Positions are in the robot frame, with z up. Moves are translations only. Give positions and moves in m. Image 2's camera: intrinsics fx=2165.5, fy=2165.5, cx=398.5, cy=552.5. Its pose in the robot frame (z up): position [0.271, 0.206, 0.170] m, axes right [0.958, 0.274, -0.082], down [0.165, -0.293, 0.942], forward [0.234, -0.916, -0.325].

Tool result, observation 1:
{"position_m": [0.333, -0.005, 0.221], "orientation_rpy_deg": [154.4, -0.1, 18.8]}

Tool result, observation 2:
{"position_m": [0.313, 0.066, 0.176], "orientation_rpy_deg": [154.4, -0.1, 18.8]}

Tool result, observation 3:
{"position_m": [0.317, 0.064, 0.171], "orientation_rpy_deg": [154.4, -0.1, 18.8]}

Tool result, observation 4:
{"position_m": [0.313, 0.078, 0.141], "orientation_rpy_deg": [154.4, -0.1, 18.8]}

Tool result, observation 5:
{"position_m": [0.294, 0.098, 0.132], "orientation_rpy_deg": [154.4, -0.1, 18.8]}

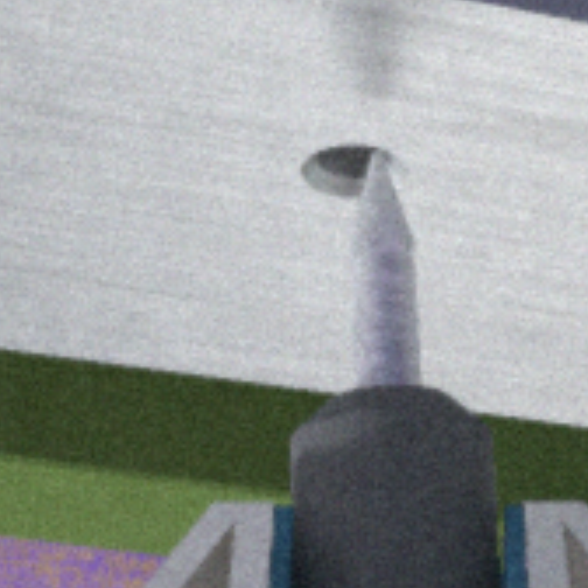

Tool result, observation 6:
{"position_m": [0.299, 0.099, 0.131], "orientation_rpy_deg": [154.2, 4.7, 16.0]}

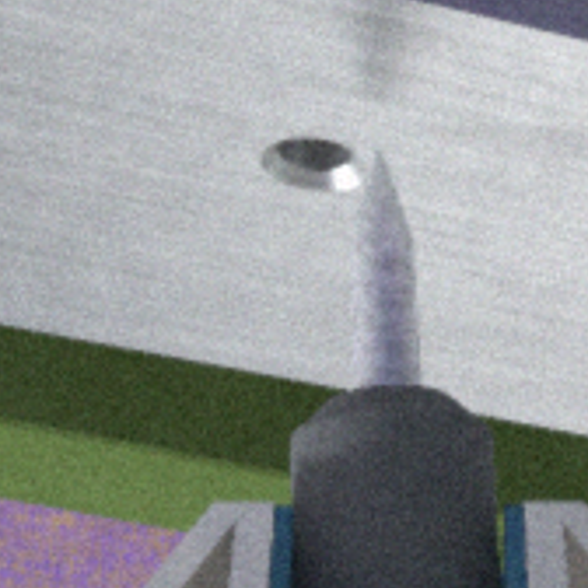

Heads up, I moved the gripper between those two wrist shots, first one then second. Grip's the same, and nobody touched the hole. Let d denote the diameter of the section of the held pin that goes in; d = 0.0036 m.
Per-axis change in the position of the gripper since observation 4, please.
[-0.014, 0.021, -0.010]
